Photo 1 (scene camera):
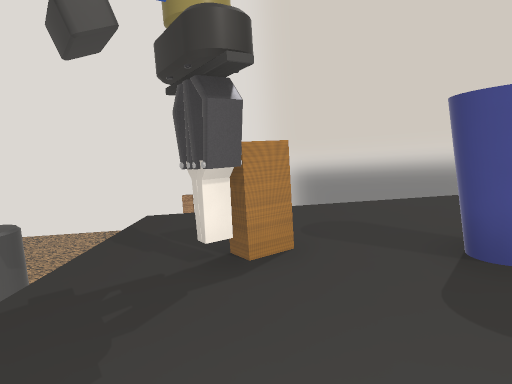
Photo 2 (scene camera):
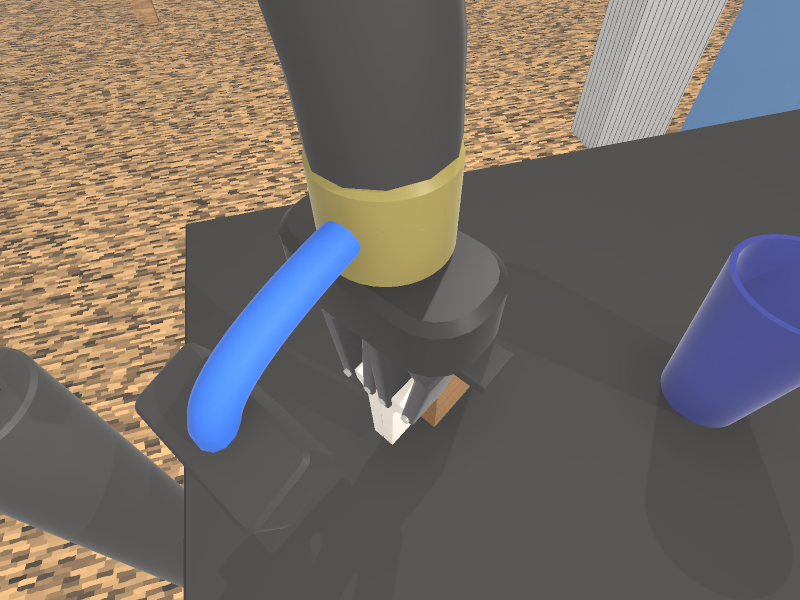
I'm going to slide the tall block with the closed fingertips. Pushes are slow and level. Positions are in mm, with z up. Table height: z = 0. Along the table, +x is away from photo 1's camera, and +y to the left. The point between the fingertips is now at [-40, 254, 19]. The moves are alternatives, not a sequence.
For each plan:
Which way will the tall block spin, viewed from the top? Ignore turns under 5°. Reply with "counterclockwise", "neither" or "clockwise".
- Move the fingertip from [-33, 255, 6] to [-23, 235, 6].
neither
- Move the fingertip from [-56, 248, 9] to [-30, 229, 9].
neither
